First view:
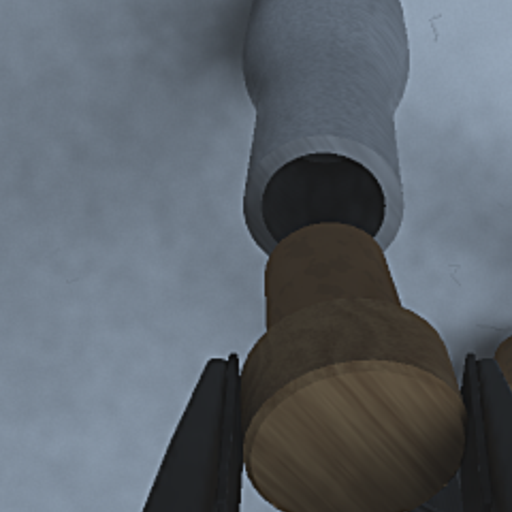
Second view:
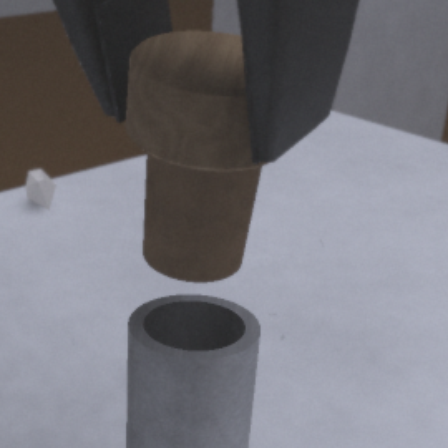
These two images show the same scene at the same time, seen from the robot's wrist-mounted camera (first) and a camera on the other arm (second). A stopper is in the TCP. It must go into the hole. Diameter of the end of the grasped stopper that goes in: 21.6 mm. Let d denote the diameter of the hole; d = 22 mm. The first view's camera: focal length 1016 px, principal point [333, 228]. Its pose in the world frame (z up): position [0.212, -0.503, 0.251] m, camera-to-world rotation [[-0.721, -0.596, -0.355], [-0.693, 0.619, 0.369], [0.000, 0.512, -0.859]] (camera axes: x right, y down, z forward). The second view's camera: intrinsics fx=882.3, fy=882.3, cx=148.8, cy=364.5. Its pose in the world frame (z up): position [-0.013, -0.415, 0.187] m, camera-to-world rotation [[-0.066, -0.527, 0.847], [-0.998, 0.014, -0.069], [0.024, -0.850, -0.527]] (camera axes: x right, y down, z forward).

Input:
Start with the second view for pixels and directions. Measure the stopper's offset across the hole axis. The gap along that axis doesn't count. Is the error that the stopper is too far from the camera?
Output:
No

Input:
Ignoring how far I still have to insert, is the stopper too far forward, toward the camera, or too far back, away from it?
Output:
It's too far forward.

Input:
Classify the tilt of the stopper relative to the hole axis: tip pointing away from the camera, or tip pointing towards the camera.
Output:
away

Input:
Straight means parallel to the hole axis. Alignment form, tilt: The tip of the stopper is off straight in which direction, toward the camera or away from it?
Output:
The tip is off straight by 6.1° away from the camera.

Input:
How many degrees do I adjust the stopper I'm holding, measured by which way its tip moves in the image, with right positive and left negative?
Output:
3.4°
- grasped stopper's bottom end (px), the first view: [326, 274]
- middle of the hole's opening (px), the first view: [323, 208]
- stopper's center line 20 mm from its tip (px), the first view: [340, 353]
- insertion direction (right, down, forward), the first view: [0.00, -0.51, 0.86]
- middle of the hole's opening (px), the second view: [194, 324]
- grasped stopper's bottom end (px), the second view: [192, 255]
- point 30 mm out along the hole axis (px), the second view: [201, 191]
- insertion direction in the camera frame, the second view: [-0.02, 0.85, 0.53]
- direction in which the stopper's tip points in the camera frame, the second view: [-0.08, 0.78, 0.62]
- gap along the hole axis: 17.3 mm
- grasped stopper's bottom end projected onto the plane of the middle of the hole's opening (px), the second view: [188, 329]
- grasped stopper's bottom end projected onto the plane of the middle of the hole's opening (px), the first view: [326, 220]
